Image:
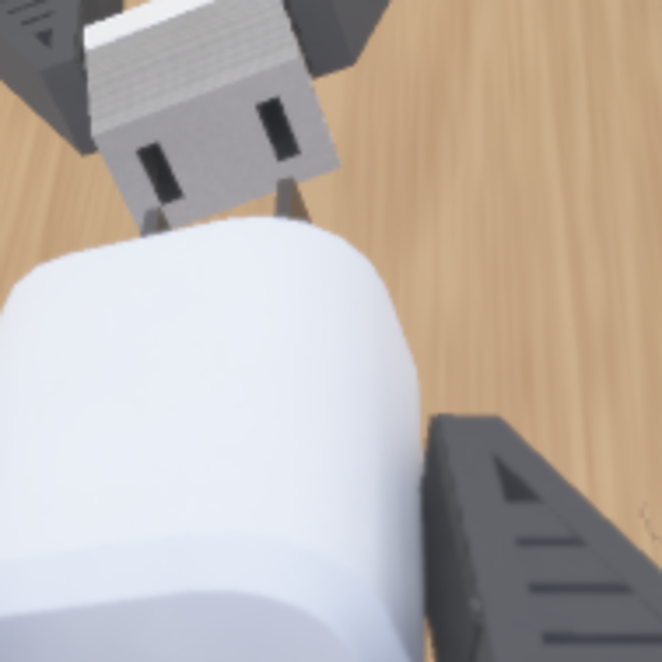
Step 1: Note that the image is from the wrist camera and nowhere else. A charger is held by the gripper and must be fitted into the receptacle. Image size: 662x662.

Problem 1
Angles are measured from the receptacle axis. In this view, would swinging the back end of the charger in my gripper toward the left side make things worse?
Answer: Yes
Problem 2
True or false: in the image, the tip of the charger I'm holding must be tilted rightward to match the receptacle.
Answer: False
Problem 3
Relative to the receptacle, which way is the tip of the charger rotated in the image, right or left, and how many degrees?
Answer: Right, 12 degrees
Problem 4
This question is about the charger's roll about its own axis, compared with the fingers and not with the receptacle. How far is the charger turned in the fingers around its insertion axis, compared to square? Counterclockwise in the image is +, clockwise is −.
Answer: 21°
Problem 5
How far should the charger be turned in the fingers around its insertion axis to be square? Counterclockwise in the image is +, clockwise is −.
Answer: -21°
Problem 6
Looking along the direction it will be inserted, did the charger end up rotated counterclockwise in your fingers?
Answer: Yes
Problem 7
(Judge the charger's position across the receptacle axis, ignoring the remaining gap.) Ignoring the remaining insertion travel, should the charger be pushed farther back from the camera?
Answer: Yes.
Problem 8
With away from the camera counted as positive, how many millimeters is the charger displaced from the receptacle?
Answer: -2 mm
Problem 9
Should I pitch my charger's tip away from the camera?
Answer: Yes.
